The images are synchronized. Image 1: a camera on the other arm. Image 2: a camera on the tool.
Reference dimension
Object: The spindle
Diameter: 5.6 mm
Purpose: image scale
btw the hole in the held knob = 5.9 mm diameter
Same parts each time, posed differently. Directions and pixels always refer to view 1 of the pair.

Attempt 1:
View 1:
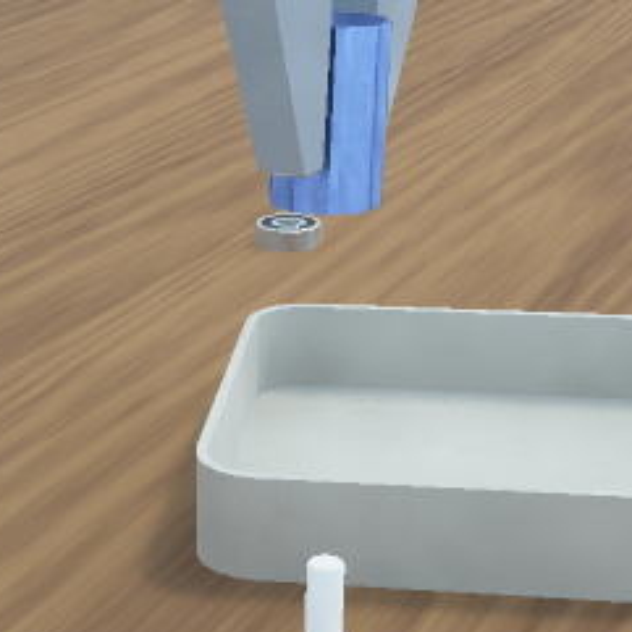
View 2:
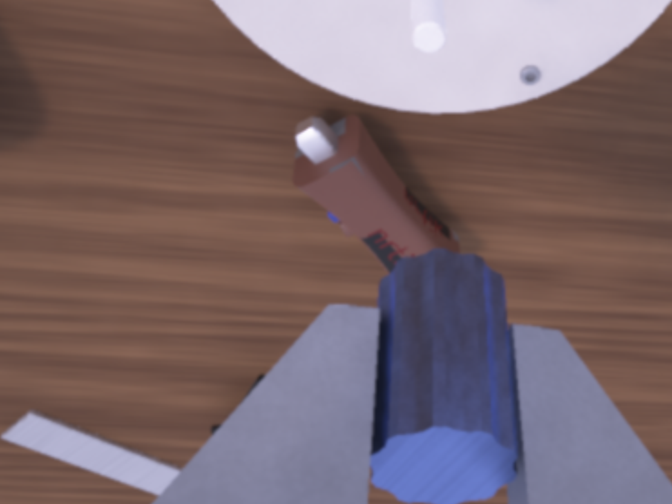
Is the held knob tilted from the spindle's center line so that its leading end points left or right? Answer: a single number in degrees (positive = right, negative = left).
-1
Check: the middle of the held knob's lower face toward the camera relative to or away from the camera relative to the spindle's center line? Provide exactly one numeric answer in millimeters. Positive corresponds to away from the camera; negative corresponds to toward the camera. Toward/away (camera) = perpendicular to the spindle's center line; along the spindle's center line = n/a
0.8
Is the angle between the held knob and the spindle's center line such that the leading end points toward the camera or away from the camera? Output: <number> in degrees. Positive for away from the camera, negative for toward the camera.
-2
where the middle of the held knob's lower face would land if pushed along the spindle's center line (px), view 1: [314, 559]

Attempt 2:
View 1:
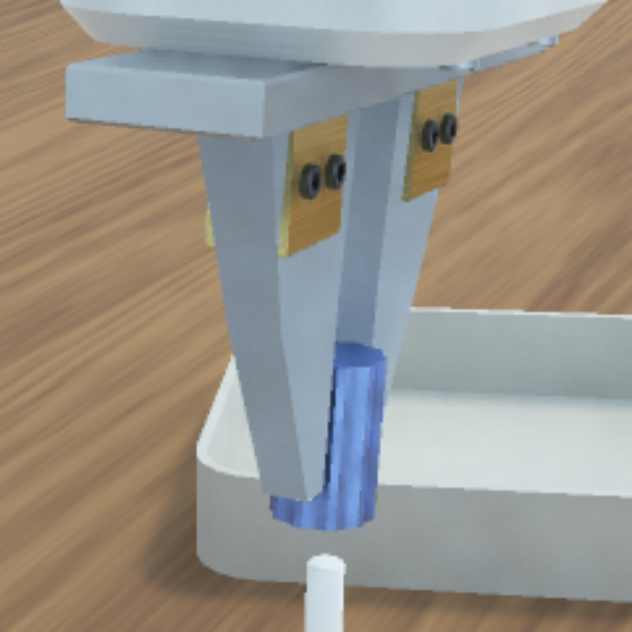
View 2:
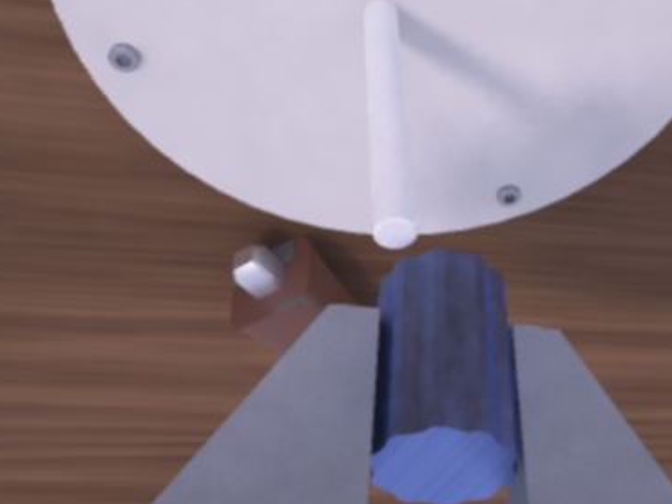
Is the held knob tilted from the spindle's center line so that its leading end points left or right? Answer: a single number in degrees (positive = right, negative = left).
-2
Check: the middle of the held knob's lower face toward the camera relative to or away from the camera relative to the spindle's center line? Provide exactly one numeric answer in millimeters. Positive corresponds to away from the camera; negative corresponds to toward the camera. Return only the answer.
-5.0
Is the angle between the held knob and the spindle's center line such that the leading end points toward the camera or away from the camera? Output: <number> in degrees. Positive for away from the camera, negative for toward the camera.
-4
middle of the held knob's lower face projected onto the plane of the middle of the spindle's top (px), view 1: [319, 576]

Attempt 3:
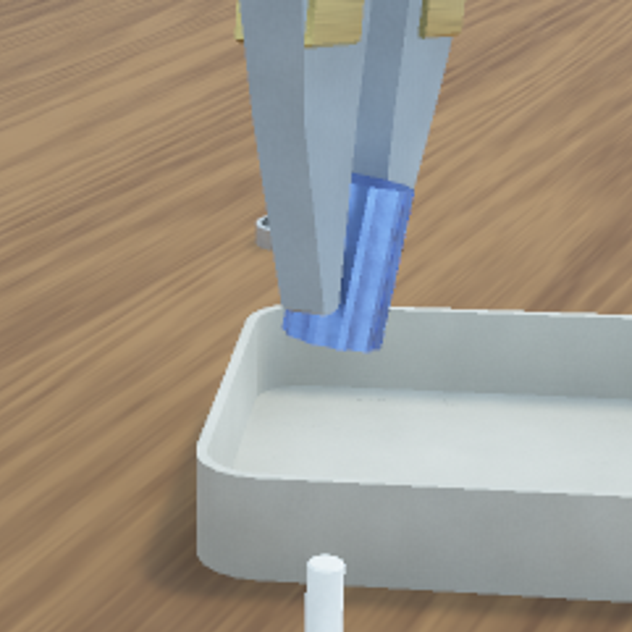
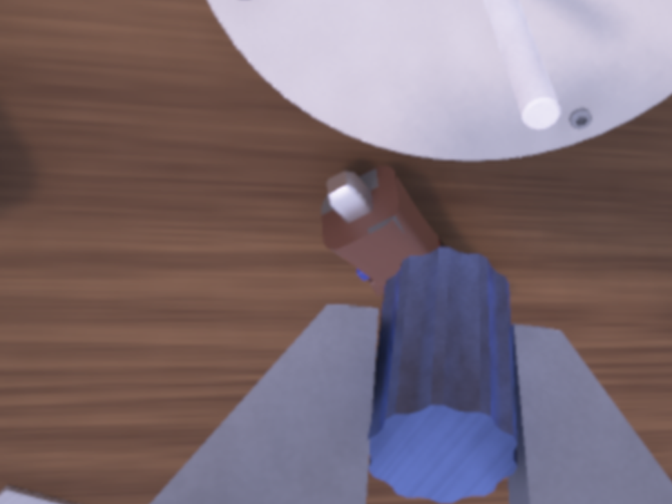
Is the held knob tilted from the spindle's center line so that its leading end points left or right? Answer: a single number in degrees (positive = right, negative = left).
-10
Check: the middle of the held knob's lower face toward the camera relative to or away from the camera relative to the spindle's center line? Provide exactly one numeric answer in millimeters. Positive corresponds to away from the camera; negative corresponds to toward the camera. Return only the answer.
18.0
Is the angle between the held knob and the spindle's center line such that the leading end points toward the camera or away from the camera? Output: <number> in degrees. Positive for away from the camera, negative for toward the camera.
-8
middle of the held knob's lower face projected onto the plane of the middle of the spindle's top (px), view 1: [325, 512]

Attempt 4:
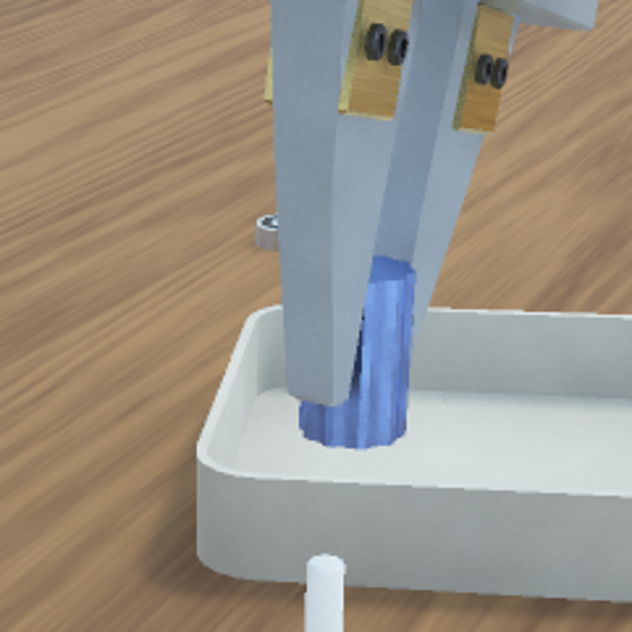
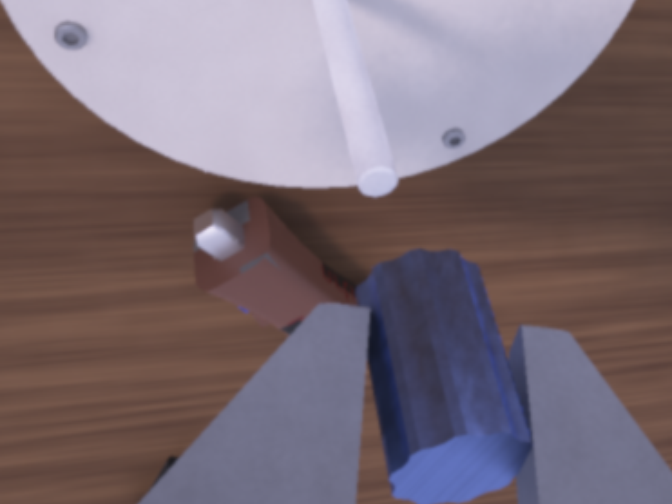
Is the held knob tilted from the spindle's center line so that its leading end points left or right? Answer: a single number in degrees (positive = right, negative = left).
0
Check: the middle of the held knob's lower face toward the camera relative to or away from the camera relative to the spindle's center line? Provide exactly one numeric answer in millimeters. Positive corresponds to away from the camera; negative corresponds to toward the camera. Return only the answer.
-1.5
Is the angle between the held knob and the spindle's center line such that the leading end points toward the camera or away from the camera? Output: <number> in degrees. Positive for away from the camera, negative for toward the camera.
-2
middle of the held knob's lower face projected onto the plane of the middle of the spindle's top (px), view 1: [346, 567]

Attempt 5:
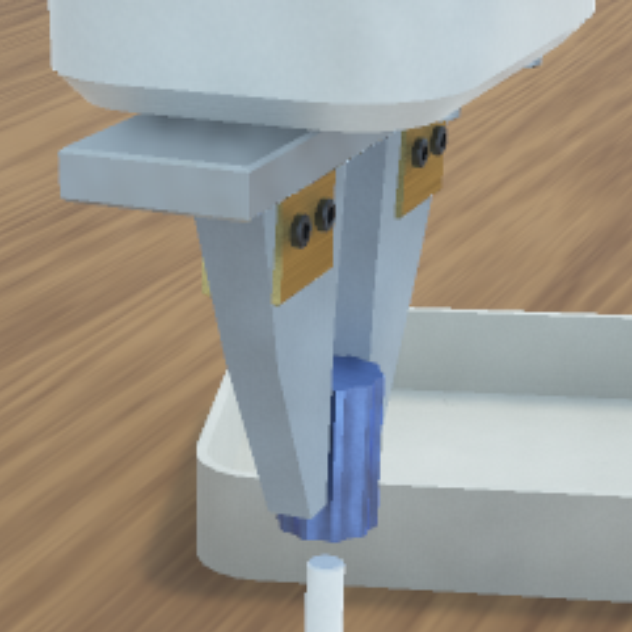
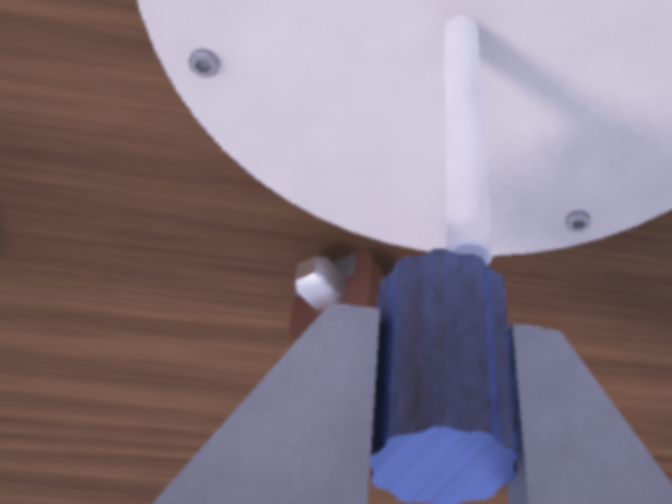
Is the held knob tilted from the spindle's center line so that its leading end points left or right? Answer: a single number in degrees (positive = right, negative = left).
0
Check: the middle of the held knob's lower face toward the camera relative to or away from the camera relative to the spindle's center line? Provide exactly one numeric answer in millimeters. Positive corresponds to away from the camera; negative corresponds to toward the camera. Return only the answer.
3.5
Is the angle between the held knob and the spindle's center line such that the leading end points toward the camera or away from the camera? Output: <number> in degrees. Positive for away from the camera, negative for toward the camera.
0
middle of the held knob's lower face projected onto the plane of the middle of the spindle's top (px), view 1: [325, 552]
